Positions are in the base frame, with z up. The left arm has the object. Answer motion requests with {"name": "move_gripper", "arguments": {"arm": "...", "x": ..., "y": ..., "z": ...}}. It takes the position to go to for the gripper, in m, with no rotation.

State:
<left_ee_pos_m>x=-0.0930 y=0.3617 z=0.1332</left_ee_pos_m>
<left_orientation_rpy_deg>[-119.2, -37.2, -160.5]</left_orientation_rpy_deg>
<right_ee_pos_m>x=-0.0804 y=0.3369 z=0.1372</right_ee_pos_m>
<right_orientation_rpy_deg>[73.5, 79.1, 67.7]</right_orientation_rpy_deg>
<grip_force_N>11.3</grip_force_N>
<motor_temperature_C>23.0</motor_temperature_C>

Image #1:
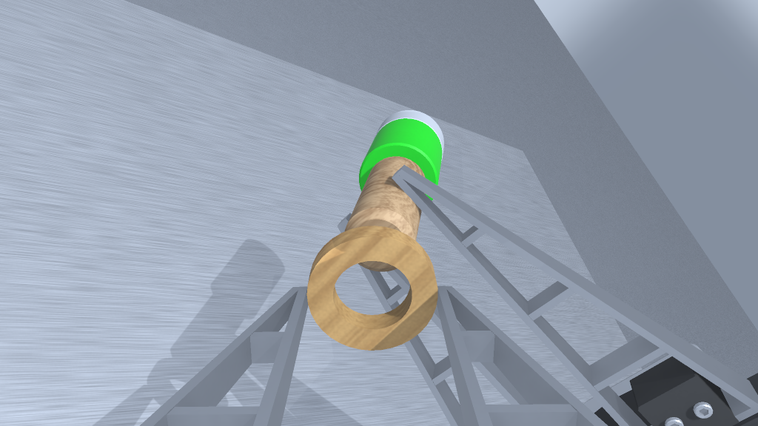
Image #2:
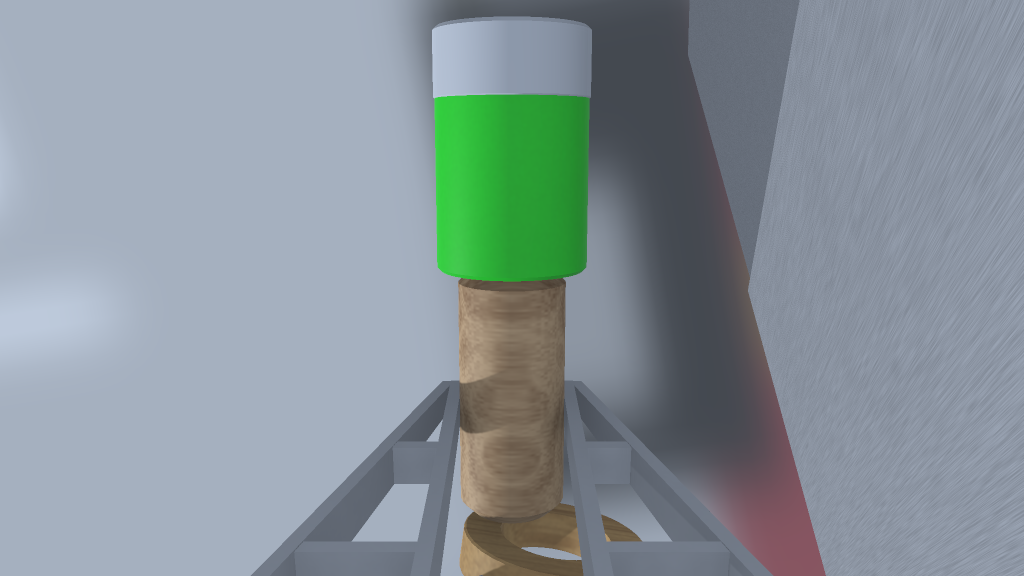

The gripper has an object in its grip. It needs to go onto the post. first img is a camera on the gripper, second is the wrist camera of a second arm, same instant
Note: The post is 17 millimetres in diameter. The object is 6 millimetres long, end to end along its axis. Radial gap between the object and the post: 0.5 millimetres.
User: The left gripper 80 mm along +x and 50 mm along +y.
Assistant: {"name": "move_gripper", "arguments": {"arm": "left", "x": -0.0130, "y": 0.4117, "z": 0.1332}}
